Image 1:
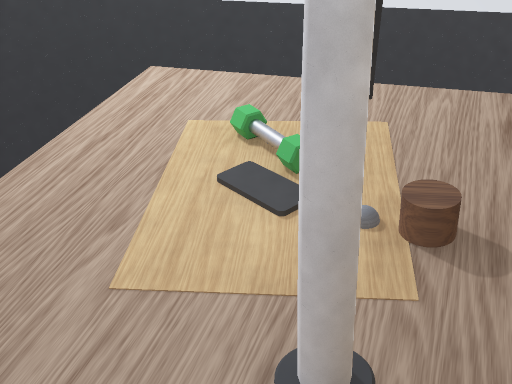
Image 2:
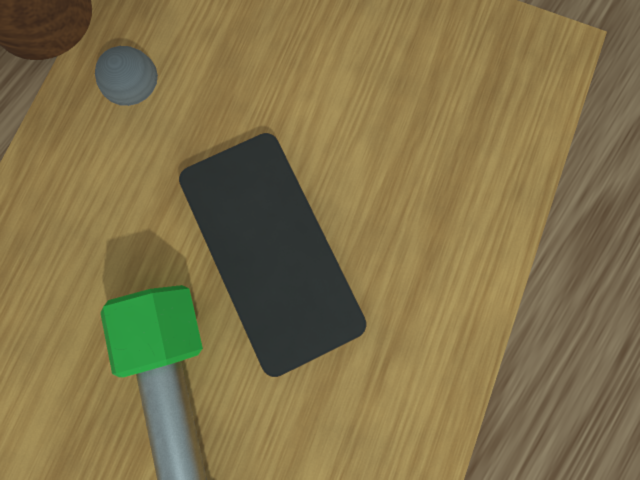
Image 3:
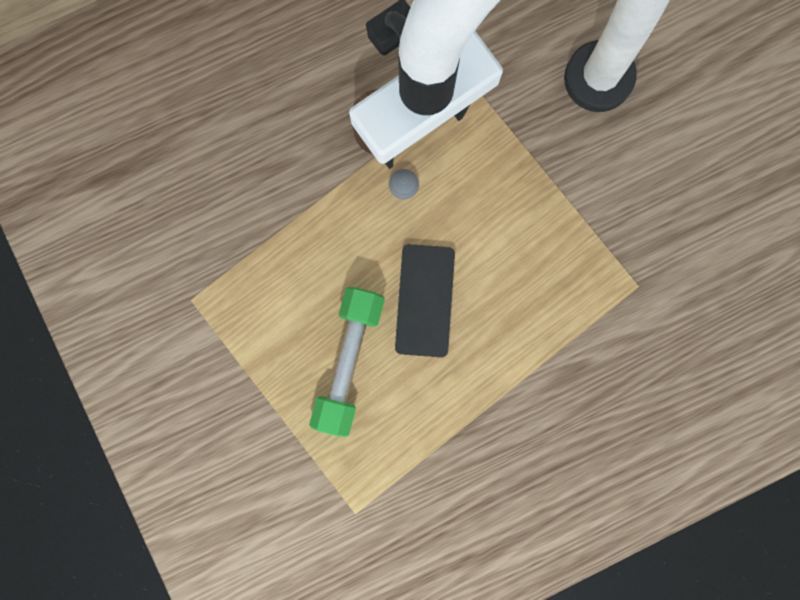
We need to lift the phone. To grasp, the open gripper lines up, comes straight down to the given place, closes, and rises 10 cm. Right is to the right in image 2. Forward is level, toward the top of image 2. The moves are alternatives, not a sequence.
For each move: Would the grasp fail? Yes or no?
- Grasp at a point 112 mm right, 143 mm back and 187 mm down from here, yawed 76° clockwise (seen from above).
Yes
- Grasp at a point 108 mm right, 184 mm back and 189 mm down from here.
Yes
